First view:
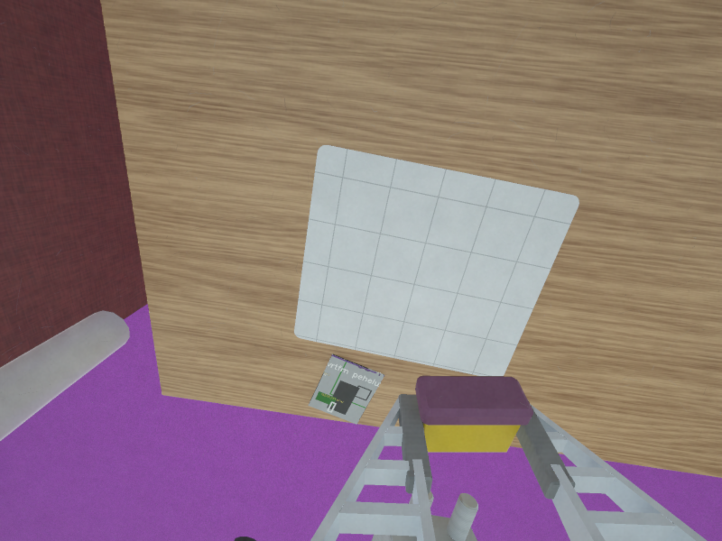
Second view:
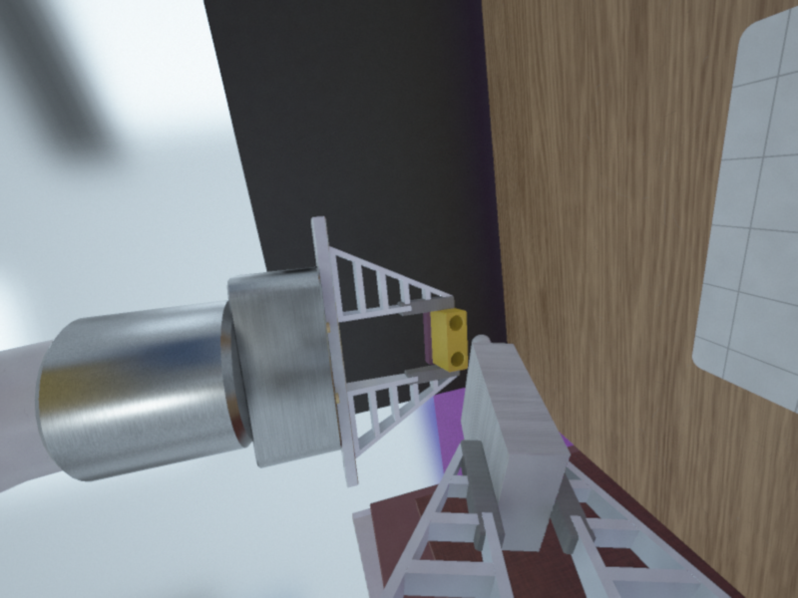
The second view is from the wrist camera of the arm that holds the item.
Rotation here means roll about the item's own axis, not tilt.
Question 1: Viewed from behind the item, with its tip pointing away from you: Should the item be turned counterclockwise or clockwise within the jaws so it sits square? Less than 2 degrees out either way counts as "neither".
neither
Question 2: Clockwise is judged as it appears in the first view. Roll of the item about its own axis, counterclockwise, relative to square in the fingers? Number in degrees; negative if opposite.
0
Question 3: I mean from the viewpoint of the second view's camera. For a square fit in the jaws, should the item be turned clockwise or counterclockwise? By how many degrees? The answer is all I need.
0 degrees
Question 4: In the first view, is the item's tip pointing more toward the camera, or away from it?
toward
